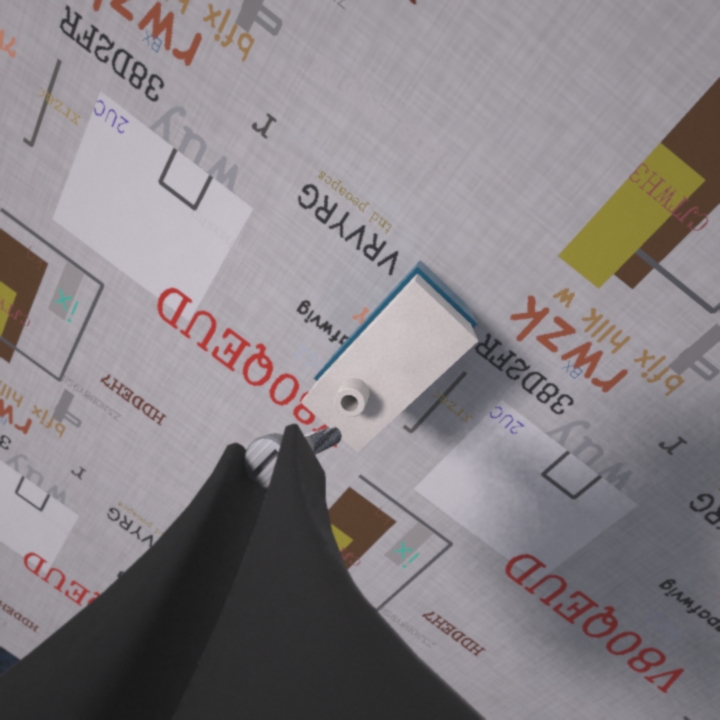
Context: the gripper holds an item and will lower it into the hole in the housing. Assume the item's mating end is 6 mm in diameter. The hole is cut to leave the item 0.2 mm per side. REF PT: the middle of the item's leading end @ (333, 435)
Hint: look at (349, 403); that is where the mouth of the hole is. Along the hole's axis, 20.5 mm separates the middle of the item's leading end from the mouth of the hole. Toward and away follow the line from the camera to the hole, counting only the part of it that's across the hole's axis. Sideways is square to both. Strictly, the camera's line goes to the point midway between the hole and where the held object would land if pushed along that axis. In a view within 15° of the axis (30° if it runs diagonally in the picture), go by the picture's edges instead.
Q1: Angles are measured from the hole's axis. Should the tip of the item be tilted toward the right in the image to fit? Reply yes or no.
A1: no
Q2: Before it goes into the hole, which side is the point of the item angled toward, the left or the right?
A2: It's angled toward the right.
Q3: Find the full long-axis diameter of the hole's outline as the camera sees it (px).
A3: 18 px
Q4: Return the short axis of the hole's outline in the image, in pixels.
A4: 16 px
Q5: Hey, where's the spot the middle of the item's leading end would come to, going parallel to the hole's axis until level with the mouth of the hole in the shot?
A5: (346, 408)
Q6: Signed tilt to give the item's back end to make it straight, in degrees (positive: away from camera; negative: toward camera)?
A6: +13.3°
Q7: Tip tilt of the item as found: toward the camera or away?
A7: As found, the tip is tilted 13.3° away from the camera.
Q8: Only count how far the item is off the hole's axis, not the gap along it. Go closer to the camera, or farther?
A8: Closer.
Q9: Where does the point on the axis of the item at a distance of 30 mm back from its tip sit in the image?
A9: (285, 454)
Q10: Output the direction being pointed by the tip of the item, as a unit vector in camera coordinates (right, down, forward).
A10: [0.31, 0.03, 0.95]
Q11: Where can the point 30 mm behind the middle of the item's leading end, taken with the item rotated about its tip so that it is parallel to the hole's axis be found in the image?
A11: (303, 495)
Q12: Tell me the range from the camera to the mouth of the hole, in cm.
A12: 14.1 cm
